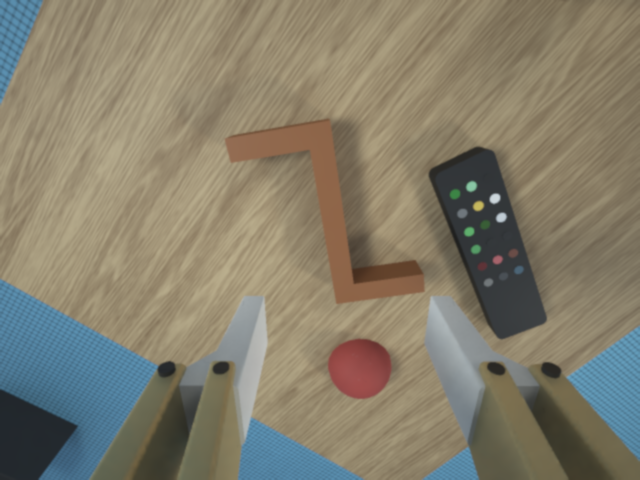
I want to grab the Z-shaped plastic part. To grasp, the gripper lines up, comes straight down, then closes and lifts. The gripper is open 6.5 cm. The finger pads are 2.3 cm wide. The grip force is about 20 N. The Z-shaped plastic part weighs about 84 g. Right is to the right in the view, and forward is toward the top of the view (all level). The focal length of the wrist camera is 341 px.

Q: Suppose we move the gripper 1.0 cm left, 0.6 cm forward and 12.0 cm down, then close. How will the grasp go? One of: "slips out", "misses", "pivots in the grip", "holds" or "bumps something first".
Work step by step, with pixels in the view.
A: Open fingertips: [276, 213] and [366, 213]
Their height above the table: 1.7 cm
Way in: clear.
The fingers overlap it by 0.8 cm from their tips.
Width at the pads: 1.8 cm
Once gripped, the pads press on it head-on.
Weight: about 84 g
Center of mass: [333, 216], 0.4 cm horizontally from the middle of where it's gripped
The pads can hold that.
Answer: holds

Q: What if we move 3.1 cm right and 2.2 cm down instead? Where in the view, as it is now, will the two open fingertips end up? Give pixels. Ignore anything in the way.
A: [339, 292] and [480, 292]

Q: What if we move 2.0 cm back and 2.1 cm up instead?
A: [260, 401] and [437, 401]
